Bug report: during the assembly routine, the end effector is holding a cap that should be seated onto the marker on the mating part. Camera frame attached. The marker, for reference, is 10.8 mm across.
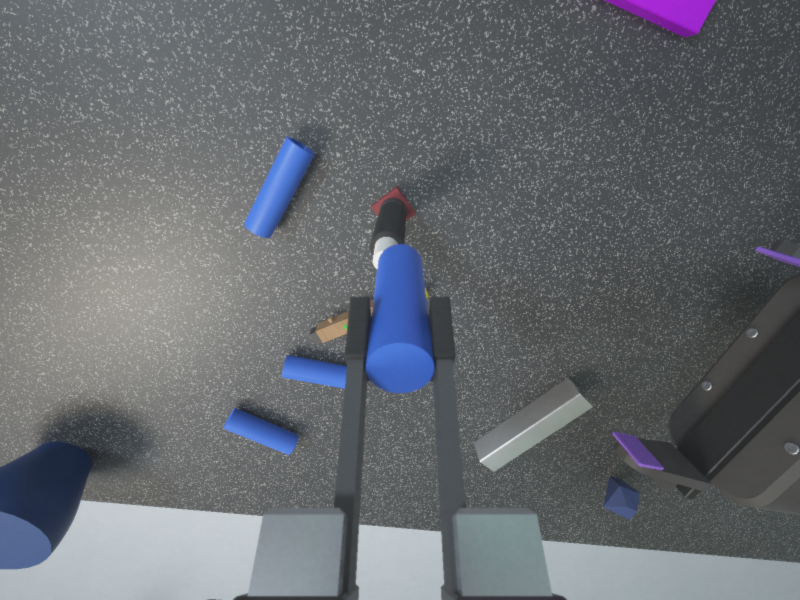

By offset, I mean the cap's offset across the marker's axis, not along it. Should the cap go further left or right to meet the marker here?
left
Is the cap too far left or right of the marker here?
right
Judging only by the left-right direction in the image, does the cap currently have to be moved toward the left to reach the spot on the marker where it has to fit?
Yes
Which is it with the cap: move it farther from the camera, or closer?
Move it farther from the camera, 10 mm.
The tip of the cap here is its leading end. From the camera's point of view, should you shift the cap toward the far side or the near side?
The far side
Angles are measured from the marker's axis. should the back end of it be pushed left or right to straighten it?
left
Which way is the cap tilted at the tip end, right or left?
Left
